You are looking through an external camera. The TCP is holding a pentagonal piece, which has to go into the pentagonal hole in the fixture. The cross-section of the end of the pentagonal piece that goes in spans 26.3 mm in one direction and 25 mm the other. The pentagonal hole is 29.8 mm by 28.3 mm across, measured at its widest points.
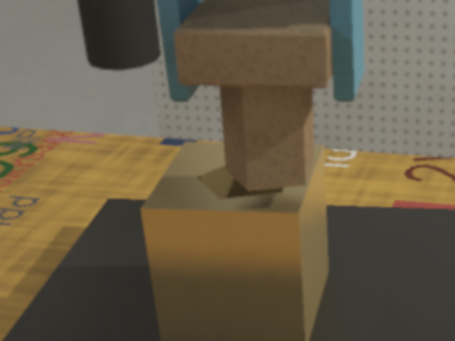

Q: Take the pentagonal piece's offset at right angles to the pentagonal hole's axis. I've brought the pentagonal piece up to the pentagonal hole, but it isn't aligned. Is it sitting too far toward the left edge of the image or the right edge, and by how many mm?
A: The right edge, 8 mm
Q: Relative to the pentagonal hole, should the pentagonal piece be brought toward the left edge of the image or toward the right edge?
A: It should be brought toward the left edge.
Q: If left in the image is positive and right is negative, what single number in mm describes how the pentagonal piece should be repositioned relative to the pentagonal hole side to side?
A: +8 mm
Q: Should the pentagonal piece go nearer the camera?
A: No
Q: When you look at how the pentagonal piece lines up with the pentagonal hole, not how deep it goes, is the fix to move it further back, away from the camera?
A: Yes
